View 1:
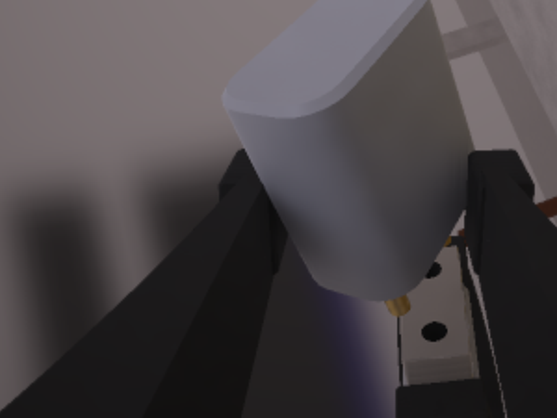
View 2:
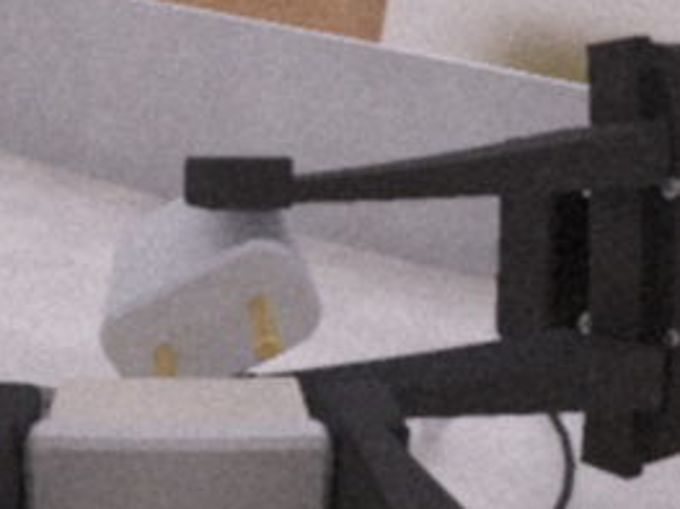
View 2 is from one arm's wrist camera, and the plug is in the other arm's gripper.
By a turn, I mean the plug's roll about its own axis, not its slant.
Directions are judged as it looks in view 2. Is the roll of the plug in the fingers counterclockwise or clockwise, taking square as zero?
counterclockwise
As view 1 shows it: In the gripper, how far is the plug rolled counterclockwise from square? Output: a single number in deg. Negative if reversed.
-30
